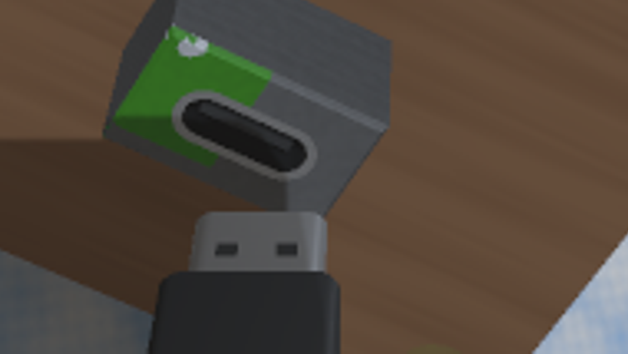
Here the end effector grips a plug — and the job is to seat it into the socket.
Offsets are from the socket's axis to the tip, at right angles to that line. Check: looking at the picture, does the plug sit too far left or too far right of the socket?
Too far right

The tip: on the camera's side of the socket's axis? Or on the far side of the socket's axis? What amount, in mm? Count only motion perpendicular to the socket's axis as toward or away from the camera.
2.1 mm to the far side

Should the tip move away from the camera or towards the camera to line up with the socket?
Towards

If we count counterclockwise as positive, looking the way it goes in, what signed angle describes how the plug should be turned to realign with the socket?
-30°

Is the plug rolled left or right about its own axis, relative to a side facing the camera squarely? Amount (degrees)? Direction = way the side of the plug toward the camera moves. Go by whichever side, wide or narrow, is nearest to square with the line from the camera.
7 deg left
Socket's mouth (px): (244, 135)
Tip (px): (262, 224)
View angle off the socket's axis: 42 deg

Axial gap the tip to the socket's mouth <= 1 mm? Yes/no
No
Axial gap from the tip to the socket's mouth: 5.3 mm
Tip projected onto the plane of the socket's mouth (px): (269, 164)
